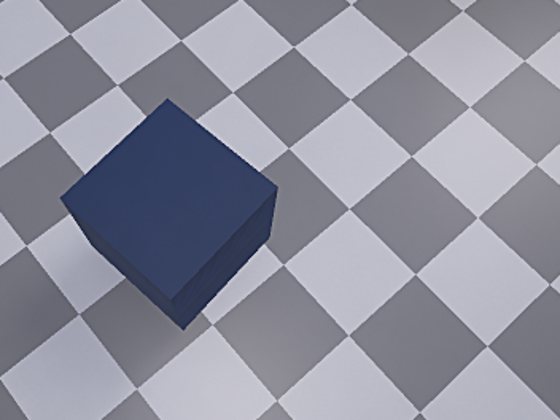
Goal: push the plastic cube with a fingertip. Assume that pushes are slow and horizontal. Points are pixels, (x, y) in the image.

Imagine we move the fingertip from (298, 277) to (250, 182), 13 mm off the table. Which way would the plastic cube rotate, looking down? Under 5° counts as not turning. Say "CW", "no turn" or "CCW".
CCW
